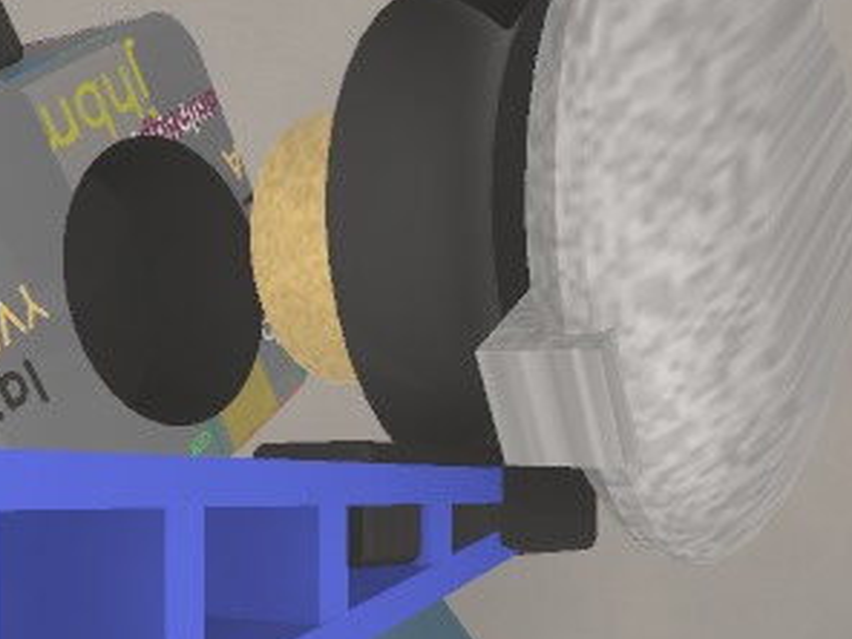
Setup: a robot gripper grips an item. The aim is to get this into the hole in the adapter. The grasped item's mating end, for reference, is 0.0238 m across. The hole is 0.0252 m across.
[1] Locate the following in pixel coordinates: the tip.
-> (331, 252)
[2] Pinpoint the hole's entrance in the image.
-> (173, 283)
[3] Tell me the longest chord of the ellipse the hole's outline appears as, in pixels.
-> 294
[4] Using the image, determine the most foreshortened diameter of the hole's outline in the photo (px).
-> 196
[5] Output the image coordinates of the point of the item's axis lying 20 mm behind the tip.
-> (532, 238)
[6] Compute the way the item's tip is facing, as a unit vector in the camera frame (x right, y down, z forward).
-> [-0.88, -0.05, 0.47]
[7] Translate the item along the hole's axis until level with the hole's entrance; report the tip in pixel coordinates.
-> (232, 263)
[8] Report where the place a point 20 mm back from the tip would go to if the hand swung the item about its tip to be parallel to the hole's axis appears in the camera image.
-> (532, 228)
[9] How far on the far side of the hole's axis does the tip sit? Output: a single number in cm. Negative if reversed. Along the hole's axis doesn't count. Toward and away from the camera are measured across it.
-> 0.83
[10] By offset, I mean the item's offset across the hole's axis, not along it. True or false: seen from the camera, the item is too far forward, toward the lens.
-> False
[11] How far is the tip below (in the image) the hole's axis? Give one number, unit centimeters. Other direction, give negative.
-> -0.12
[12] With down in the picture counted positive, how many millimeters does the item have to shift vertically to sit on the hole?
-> 1.2 mm
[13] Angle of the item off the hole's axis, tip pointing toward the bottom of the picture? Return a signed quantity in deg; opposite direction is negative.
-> -2
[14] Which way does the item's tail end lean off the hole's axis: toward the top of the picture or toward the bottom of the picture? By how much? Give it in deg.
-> 2 degrees down
